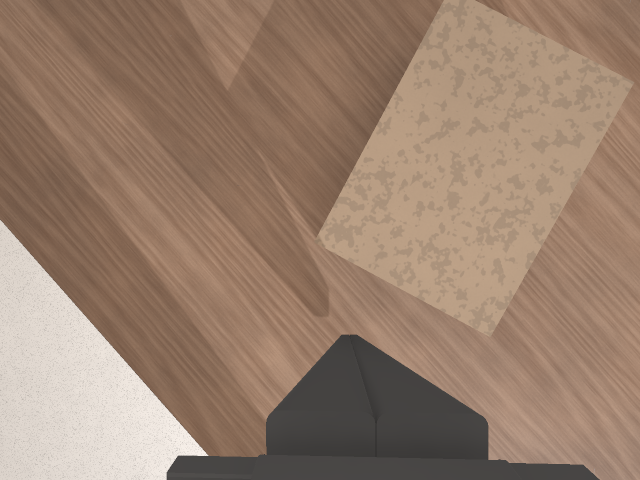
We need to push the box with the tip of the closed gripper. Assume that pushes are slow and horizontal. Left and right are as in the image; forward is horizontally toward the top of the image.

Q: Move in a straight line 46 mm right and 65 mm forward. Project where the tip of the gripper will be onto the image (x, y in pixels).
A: [437, 226]

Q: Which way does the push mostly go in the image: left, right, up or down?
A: up

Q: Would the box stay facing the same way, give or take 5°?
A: No.

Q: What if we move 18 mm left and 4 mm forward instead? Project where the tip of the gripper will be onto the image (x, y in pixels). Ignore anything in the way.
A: [314, 340]
